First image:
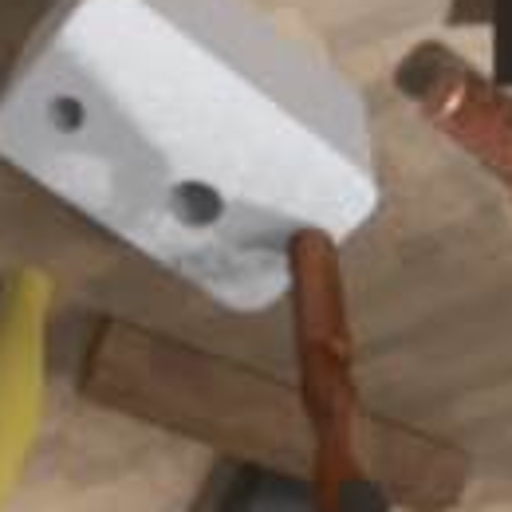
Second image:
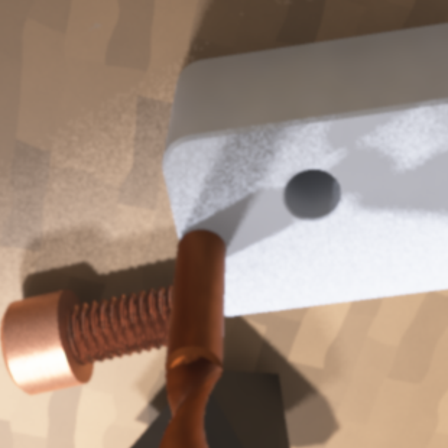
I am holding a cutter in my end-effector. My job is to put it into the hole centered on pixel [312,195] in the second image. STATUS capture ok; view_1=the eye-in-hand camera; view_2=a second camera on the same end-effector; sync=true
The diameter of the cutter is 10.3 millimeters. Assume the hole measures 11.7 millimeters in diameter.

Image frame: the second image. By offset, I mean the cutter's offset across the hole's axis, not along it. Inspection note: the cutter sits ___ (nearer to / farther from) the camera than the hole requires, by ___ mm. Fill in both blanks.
Farther from, 12 mm

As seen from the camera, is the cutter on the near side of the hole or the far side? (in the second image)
far

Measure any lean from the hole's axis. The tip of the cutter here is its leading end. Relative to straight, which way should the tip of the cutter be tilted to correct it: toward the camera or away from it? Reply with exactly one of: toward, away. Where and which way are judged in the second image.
away

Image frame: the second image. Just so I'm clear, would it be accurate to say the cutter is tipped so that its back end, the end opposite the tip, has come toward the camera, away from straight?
No
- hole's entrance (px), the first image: (193,204)
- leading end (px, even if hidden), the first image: (310,243)
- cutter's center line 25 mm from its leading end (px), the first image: (319,317)
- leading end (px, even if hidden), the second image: (202,246)
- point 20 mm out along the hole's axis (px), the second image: (317,247)
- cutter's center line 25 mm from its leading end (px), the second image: (196,323)
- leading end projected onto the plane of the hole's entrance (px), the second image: (202,245)
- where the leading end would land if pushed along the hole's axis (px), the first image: (310,242)

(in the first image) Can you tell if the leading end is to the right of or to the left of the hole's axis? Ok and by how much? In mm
24 mm right

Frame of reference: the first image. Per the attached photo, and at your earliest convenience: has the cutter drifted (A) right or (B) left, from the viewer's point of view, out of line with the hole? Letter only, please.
A
